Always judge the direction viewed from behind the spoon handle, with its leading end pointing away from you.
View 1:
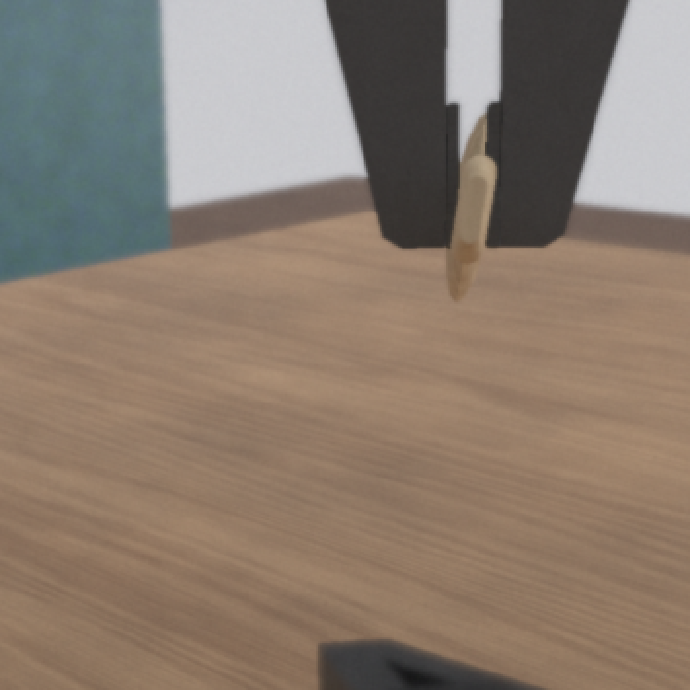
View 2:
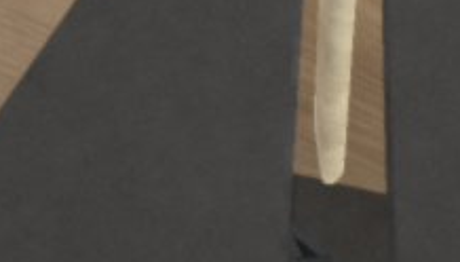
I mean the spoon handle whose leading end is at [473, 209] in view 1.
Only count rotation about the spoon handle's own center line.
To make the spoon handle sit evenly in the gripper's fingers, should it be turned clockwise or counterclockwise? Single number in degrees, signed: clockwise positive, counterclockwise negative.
8
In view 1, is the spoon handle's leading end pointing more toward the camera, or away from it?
Toward
